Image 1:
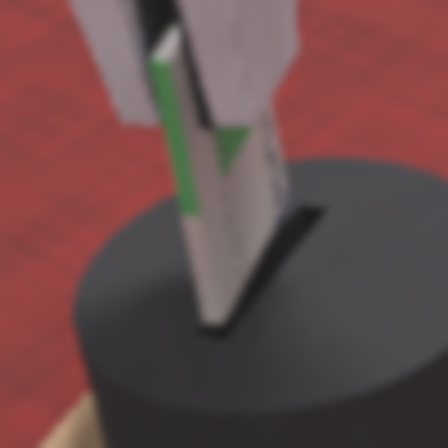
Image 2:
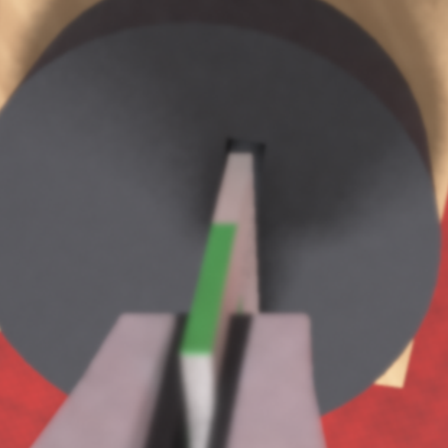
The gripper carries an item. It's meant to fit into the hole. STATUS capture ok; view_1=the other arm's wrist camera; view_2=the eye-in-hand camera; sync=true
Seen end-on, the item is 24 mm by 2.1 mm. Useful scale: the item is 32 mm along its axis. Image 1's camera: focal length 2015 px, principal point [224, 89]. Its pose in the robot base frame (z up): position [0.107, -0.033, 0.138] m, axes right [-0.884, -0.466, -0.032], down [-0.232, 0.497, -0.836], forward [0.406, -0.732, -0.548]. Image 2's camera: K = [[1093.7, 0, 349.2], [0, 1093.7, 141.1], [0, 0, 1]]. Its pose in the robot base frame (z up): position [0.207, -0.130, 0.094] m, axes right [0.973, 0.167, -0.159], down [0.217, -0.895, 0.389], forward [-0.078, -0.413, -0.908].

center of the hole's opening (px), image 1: [264, 268]
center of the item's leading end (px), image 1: [248, 259]
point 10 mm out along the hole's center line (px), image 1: [249, 193]
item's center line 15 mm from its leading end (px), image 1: [226, 143]
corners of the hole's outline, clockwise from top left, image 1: [300, 203], [329, 208], [225, 339], [193, 334]
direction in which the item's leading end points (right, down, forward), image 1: [0.17, 0.86, 0.47]
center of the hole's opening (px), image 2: [230, 254]
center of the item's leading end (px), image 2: [246, 261]
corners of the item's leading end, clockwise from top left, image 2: [229, 153], [251, 153], [260, 359], [240, 359]
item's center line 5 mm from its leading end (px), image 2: [241, 288]
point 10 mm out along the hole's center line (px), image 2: [219, 309]
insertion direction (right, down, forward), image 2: [0.00, -0.42, 0.91]
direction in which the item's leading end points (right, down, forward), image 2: [0.01, -0.42, 0.91]
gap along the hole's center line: 1 mm
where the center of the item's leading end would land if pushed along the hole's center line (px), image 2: [246, 255]
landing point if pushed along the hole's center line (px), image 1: [250, 267]
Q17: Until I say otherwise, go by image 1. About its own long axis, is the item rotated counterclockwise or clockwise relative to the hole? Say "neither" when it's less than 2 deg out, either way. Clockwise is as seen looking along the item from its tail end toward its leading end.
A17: counterclockwise
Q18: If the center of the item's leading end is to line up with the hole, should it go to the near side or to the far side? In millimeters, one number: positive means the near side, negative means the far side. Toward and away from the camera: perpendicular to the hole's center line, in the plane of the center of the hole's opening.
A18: 1
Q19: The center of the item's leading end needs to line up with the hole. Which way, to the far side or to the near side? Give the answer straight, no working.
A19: near side
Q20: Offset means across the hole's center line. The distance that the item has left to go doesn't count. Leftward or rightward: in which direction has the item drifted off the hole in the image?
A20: Leftward
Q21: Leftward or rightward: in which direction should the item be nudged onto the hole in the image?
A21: Rightward
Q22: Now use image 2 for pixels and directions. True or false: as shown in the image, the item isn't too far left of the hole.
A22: True
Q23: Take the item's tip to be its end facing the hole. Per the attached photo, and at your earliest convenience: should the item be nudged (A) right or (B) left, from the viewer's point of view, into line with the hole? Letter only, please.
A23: B
